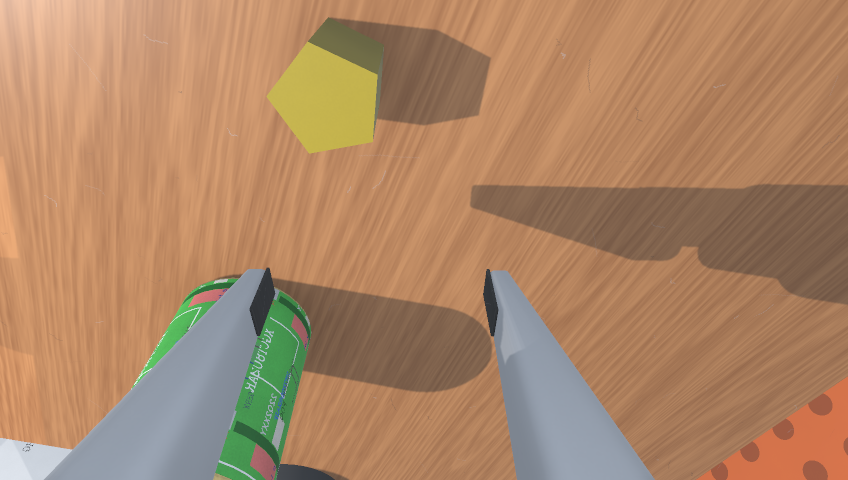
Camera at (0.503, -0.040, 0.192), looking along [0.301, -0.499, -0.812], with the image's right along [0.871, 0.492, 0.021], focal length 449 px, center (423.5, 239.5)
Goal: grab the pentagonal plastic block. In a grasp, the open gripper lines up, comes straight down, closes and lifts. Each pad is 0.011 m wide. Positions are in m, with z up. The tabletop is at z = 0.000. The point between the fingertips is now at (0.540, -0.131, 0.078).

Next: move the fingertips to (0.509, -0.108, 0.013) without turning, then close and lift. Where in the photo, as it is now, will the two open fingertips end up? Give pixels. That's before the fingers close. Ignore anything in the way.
(256, 106) and (431, 109)

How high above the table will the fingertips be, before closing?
0.013 m

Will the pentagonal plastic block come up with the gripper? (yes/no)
yes
